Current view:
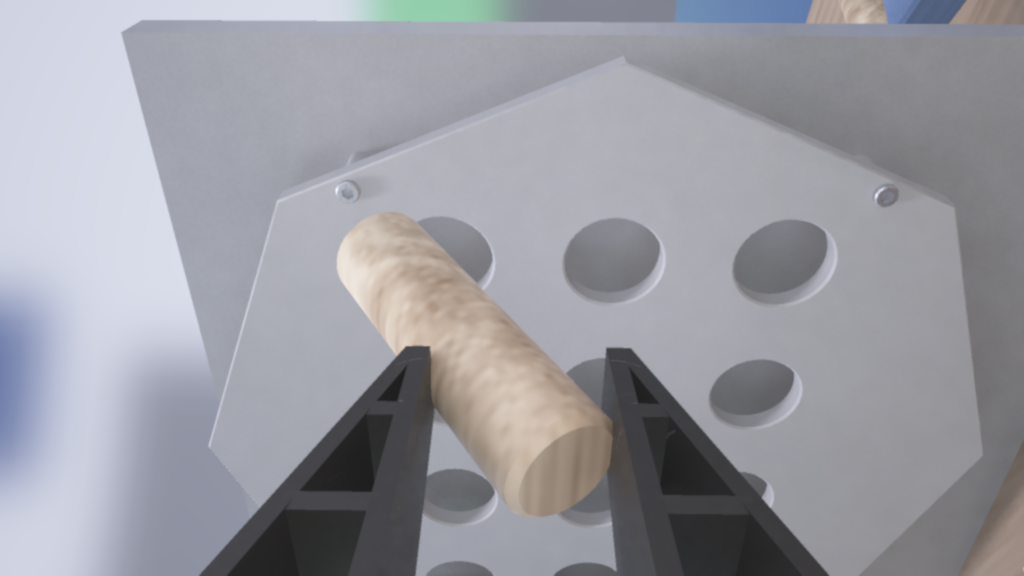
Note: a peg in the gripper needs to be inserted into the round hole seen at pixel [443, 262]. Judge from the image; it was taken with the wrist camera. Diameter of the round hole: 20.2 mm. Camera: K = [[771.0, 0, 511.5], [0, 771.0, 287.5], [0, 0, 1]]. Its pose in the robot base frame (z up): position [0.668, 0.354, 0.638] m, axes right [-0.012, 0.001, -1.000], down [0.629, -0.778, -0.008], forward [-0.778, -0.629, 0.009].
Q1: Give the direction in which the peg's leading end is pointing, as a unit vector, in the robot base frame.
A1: [-0.85, -0.06, 0.52]
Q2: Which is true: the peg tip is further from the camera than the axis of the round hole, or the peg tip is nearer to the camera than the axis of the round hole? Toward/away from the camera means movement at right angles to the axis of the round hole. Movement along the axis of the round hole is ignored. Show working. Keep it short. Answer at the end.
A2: Leading end at (379,251), round hole at (443,262)
Gap along the axis ≈ 22.4 mm
Pushed straight in, it lands at (397,194)
Its miss has a component of 54.6 px nearer to the camera
Scale that way ≈ 4.37 px/mm
Offset = 54.6 / 4.37 = 12.5 mm
Answer: nearer
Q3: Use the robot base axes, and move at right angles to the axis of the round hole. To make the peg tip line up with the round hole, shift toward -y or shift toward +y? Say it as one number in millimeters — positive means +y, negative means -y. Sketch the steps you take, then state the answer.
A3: Move to the right ≈ 12.0 mm, along [0.03, -0.26, -0.97]
Move further from the camera ≈ 12.5 mm, along [0.11, -0.96, 0.26]
y: 12.0 × -0.26 + 12.5 × -0.96 = -15.1 mm
Answer: -15.1
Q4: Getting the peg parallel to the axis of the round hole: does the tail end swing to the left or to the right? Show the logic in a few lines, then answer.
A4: Leading end at (379,251)
50 mm back along its center line: (536,436)
If it were straight, that would be at (312,466)
The difference has a component of 213.8 px to the right
At about 8.29 px/mm, that's 213.8 / 8.29 = 25.8 mm
Its tail end leans asin(25.8 / 50) = 31° that way, so its leading end points to the left
Answer: left
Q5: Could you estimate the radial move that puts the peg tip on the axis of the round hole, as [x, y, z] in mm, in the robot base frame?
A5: [1.7, -15.1, -8.3]
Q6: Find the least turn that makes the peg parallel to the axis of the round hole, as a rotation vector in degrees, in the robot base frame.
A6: [4, -31, 2]
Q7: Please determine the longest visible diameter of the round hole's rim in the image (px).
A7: 98
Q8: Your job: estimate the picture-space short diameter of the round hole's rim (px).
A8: 83
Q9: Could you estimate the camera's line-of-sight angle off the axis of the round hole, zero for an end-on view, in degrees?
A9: 31
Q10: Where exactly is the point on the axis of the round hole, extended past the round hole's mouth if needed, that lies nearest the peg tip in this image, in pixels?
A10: (433,325)
